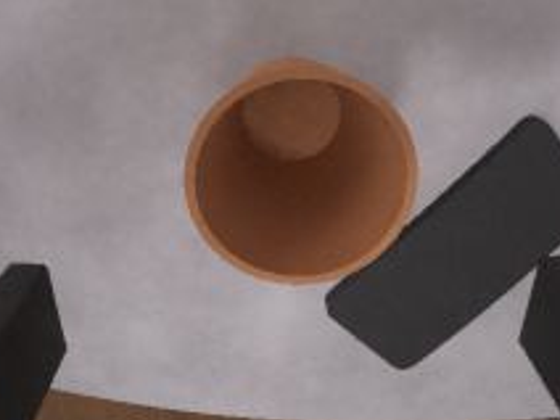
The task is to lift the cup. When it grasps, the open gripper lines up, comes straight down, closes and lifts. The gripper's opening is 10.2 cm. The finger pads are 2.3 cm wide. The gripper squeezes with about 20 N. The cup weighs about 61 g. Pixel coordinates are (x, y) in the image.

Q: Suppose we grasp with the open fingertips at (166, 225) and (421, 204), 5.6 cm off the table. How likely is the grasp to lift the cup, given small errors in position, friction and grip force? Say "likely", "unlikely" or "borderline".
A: borderline
